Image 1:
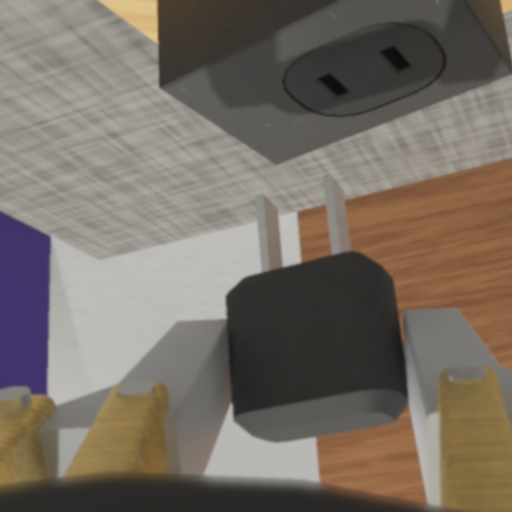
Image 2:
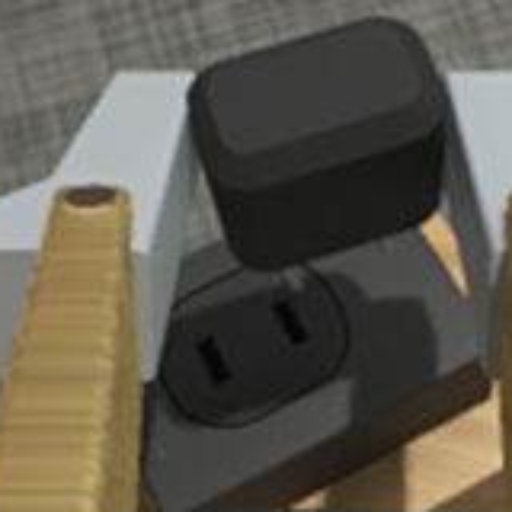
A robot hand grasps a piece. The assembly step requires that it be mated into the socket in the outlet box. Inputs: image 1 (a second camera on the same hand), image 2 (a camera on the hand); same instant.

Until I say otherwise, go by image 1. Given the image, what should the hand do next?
Twist the piece 10° counterclockwise, as seen from its tail end. Move the piece 1.4 cm right and 0.3 cm closer to the camera. Then slide it straight in.
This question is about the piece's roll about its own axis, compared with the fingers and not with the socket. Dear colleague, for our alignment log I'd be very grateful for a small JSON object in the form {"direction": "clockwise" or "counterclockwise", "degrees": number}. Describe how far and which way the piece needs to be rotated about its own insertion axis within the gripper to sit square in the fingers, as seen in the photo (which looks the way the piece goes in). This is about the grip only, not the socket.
{"direction": "clockwise", "degrees": 17}
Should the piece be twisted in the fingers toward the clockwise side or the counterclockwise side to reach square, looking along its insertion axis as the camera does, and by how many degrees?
the clockwise side, 17 degrees
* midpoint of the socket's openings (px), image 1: (364, 73)
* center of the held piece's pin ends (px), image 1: (299, 191)
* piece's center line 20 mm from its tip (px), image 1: (310, 297)
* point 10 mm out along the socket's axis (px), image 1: (370, 122)
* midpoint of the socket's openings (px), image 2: (251, 340)
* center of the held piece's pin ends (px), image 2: (336, 256)
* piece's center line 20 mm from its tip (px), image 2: (326, 185)
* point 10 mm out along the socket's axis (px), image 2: (244, 312)
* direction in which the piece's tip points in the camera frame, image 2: [0.07, 0.52, 0.85]
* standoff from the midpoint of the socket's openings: 2.0 cm
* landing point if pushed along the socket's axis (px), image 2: (342, 317)
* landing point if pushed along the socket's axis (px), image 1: (290, 92)
